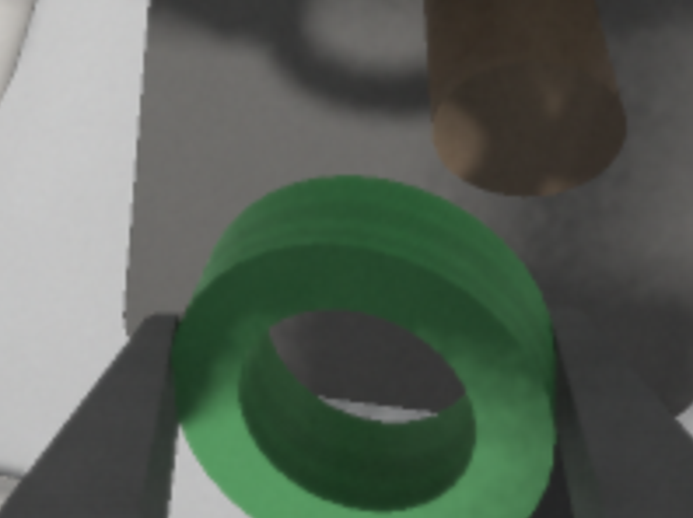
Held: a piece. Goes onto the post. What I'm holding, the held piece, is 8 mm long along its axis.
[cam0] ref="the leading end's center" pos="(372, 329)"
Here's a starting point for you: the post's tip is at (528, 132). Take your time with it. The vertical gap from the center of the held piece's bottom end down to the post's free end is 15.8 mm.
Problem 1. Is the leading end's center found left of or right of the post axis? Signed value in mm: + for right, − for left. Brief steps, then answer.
Leading end at (372, 329), post at (528, 132)
Gap along the axis ≈ 15.8 mm
Pushed straight on, it lands at (372, 166)
Its miss has a component of 159.0 px left
Scale that way ≈ 11.32 px/mm
Offset = 159.0 / 11.32 = 14.0 mm
Answer: -14.0
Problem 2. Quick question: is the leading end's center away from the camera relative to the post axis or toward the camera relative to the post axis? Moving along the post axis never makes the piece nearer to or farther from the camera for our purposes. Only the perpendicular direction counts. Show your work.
Leading end at (372, 329), post at (528, 132)
Gap along the axis ≈ 15.8 mm
Pushed straight on, it lands at (372, 166)
Its miss has a component of 28.2 px away from the camera
Scale that way ≈ 7.83 px/mm
Offset = 28.2 / 7.83 = 3.6 mm
Answer: away
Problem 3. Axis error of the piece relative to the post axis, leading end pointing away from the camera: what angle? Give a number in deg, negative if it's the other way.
16
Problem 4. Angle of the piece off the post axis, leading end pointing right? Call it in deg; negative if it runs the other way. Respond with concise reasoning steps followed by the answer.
Leading end at (372, 329)
10 mm back along its center line: (349, 432)
If it were straight, that would be at (373, 461)
The difference has a component of 20.1 px left
At about 14.23 px/mm, that's 20.1 / 14.23 = 1.4 mm
Its rear end leans asin(1.4 / 10) = 8° that way, so its leading end points right
Answer: 8
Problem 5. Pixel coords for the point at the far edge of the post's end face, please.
(530, 196)
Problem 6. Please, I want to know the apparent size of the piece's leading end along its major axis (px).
363 px
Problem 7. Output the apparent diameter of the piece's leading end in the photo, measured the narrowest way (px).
286 px
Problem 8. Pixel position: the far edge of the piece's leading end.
(381, 473)
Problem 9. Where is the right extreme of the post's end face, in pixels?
(626, 128)
